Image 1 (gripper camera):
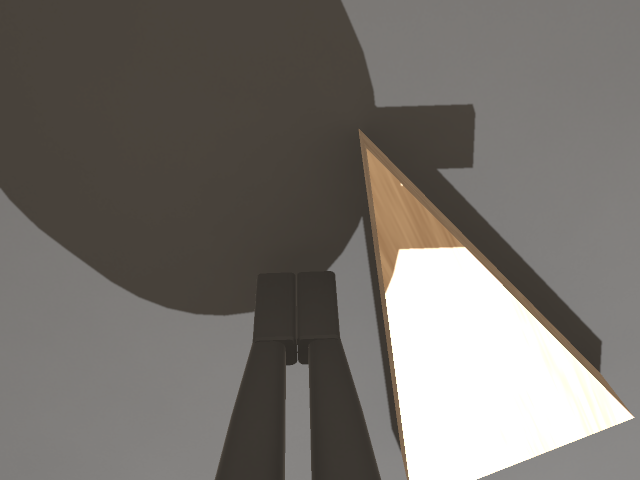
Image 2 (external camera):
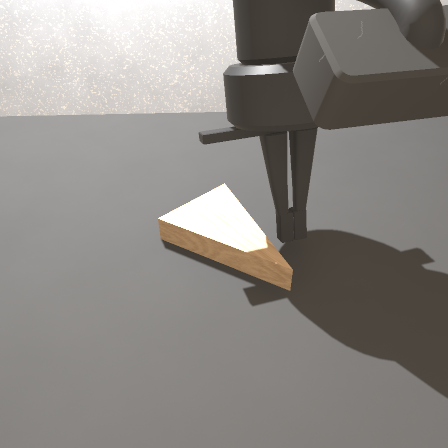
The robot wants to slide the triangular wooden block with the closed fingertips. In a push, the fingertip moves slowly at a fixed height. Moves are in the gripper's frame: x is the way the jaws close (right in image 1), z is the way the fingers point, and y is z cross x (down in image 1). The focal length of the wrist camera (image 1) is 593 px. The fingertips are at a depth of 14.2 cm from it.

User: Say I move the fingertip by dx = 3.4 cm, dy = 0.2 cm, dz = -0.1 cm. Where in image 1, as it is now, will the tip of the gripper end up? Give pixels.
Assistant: [438, 286]

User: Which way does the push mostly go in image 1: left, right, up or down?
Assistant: right

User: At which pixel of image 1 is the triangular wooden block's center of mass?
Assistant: [467, 352]

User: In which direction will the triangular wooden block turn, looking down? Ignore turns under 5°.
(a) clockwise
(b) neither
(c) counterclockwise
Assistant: a
